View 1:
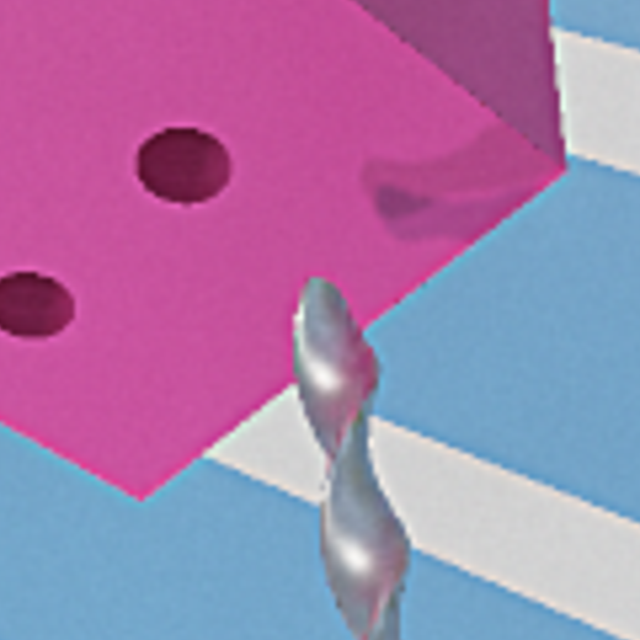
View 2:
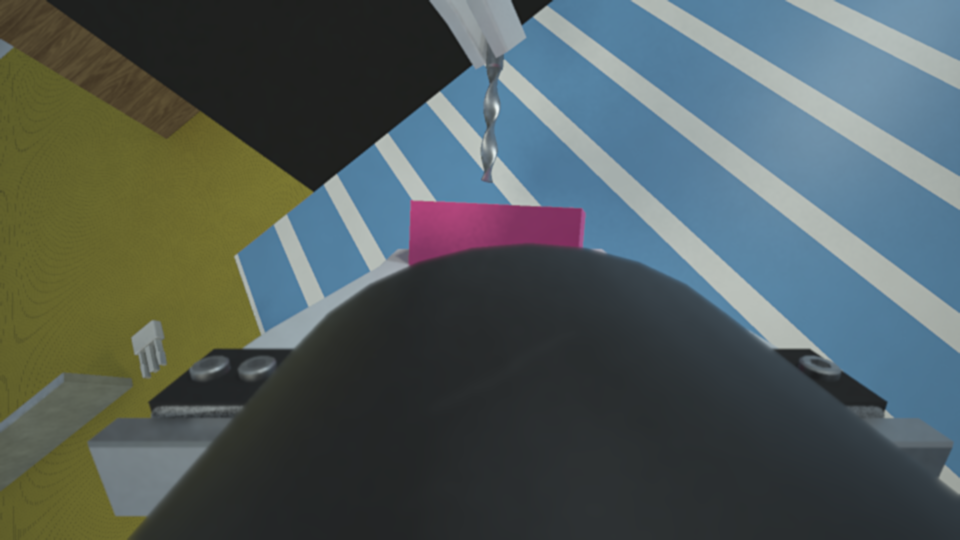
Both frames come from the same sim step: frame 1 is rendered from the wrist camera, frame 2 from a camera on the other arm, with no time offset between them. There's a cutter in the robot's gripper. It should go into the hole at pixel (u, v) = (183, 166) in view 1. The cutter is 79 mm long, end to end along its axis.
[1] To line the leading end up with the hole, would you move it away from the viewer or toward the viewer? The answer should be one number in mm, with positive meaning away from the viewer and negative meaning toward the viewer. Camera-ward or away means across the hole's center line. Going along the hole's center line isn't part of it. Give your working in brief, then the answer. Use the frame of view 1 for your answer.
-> View 1: leading end at (326, 303), hole at (183, 166)
View 2: leading end at (487, 181), hole at (487, 206)
Let g be the gap along the axis, d the offset away from view 1's camera, and s the offset to the right in view 1
s ≈ 11.3 mm
In view 1 it looks 9.9 mm out along the axis: 0.66 g + 0.75 d - 0.03 s = 9.9
In view 2 it looks 9.4 mm out along the axis: 1.0 g - 0.02 d - 0.03 s = 9.4
Solving: g = 9.8 mm, d = 5.0 mm
Answer: -5.0
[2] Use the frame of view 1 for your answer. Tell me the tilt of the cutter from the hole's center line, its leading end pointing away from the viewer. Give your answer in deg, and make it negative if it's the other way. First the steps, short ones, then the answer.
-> If it were straight, the cutter would be seen about 45° from end-on
It's seen about 49° from end-on
Its back end leans 49 - 45 = 4° away from the viewer, so its leading end points toward the viewer
Answer: -4
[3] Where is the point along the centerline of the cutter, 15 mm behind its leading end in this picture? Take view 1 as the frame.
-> (350, 454)
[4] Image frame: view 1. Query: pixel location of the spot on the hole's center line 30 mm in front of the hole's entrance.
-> (180, 454)
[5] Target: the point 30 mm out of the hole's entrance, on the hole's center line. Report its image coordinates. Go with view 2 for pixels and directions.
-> (492, 119)
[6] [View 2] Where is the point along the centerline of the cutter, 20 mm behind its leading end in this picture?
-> (490, 129)
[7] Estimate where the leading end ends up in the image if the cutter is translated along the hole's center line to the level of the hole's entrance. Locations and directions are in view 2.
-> (485, 207)
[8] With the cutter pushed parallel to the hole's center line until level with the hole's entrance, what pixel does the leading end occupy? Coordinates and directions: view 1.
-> (324, 215)
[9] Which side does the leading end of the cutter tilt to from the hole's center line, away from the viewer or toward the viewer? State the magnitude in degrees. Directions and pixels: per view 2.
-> 7° toward
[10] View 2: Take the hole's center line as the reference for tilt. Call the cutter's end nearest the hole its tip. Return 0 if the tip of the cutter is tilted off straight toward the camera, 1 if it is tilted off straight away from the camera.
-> 0
